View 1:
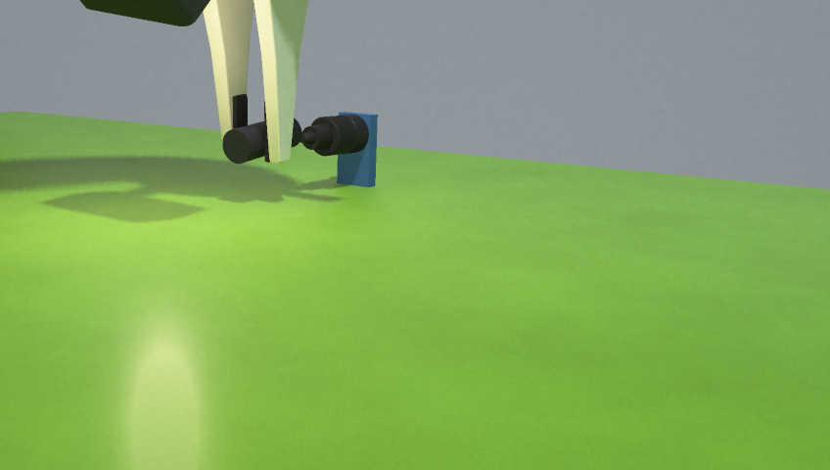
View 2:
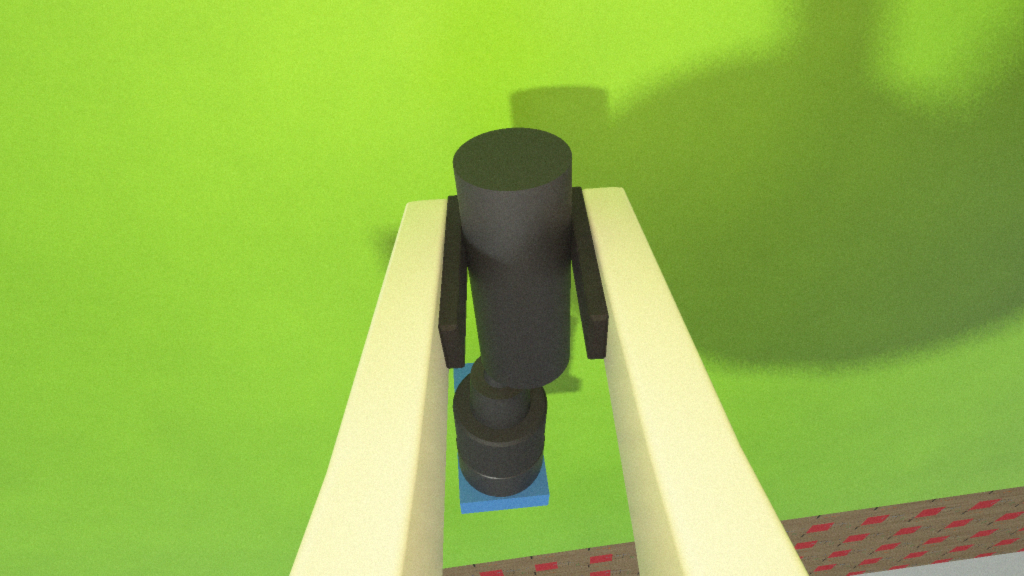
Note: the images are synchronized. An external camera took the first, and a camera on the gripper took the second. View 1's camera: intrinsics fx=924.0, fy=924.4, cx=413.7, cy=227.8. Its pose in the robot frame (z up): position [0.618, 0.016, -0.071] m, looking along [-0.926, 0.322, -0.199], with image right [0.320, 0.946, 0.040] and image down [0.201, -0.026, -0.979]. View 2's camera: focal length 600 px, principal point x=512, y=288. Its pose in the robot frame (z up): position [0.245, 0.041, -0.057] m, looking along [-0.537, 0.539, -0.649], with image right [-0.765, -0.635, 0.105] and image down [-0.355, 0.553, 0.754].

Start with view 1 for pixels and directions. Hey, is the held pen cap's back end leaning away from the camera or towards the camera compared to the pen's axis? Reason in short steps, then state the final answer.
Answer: If it were straight, the held pen cap would be seen about 40° from end-on
It's seen about 38° from end-on
Its back end leans 40 - 38 = 2° towards the camera, so its leading end points away from the camera
Final answer: towards
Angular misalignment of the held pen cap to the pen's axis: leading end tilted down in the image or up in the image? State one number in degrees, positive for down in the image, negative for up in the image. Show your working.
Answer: Leading end at x=289, y=131
30 mm back along its center line: x=249, y=142
If it were straight, that would be at x=245, y=135
The difference has a component of 7.9 px down in the image
At about 2.25 px/mm, that's 7.9 / 2.25 = 3.5 mm
Its back end leans asin(3.5 / 30) = 7° that way, so its leading end points up in the image
Final answer: -7
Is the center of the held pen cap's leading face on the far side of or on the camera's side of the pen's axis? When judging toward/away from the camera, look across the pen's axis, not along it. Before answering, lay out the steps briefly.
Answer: View 1: leading end at x=289, y=131, pen at x=301, y=138
View 2: leading end at x=525, y=354, pen at x=499, y=353
Let g be the gap along the axis, d the offset away from view 1's camera, and s the offset downward in view 1
s ≈ -4.2 mm
In view 1 it looks 5.4 mm out along the axis: 0.63 g + 0.77 d + 0.01 s = 5.4
In view 2 it looks 4.5 mm across the axis (right is positive): 0.97 d - 0.24 s = 4.5
Solving: g = 4.2 mm, d = 3.6 mm
Final answer: far side
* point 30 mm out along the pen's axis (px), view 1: x=259, y=143
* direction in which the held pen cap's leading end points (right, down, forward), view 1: [0.48, -0.26, 0.84]
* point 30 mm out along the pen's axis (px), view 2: x=498, y=234
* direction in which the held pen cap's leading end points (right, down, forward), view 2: [0.06, 0.73, 0.68]
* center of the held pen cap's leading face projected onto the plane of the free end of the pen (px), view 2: x=524, y=367
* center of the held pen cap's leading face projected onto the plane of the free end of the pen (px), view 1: x=294, y=130
